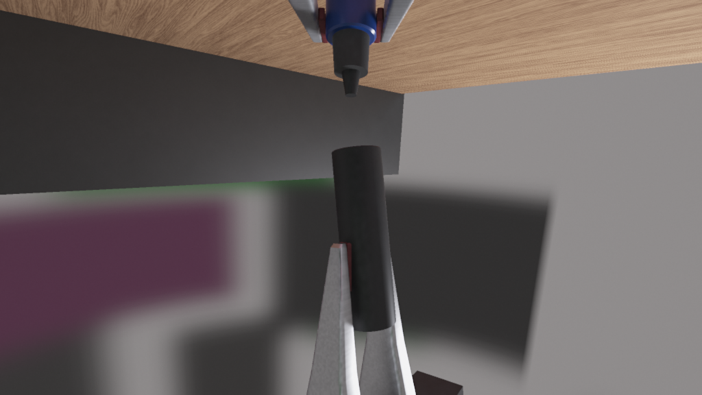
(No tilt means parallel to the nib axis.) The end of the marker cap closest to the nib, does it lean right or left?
It leans left.
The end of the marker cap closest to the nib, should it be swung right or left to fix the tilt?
It should be swung right.
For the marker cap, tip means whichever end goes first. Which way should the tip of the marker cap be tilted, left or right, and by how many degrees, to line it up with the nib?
Right, 5 degrees
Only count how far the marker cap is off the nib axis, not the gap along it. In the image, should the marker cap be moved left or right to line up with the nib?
Left
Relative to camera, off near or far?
Far
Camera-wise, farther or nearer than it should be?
Farther
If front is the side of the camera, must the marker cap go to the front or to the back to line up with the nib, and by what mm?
To the front, 1.8 mm.
